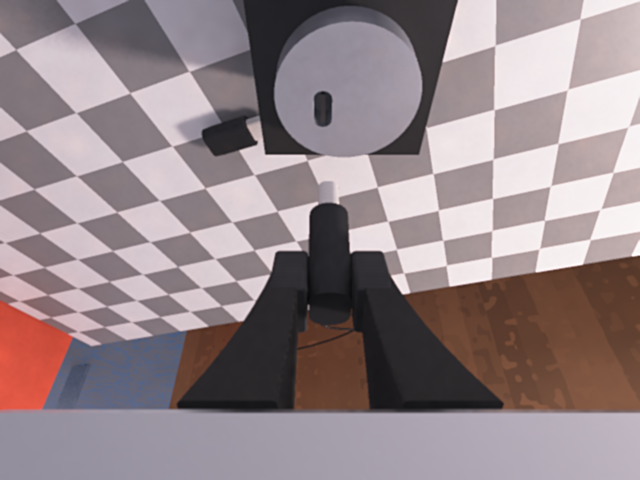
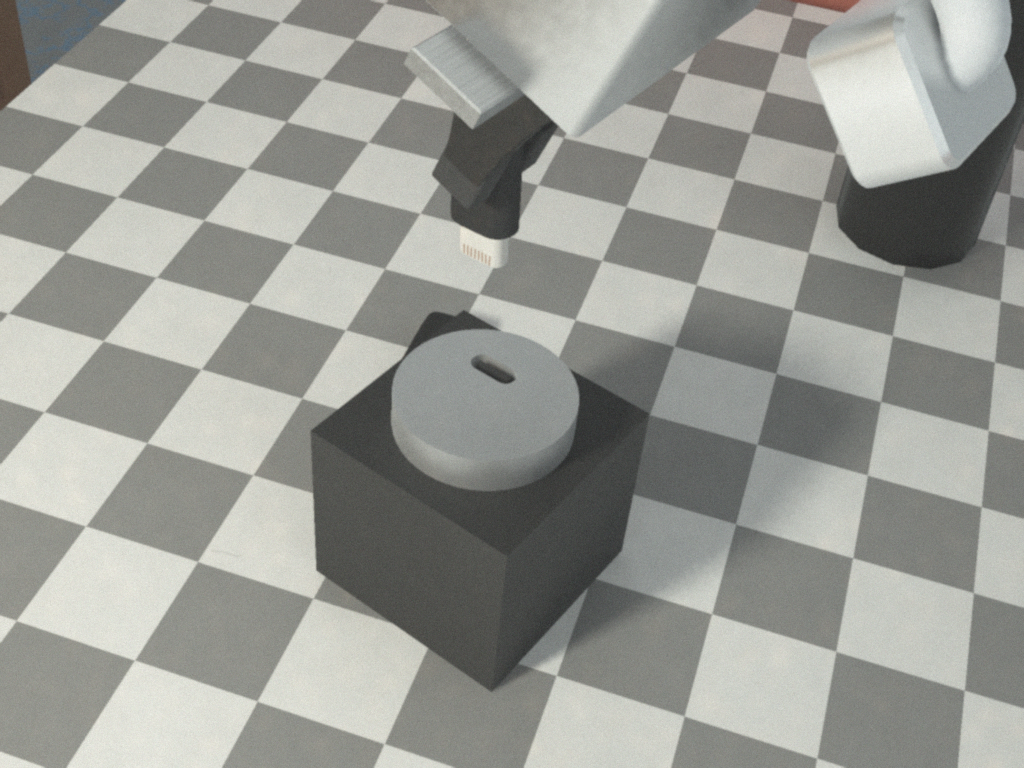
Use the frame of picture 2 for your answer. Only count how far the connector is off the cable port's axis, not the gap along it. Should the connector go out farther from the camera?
No
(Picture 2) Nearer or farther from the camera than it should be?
farther
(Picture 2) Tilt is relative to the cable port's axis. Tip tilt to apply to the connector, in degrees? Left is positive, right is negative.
+2°
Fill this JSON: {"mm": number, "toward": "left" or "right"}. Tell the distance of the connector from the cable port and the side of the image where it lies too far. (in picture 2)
{"mm": 6, "toward": "left"}
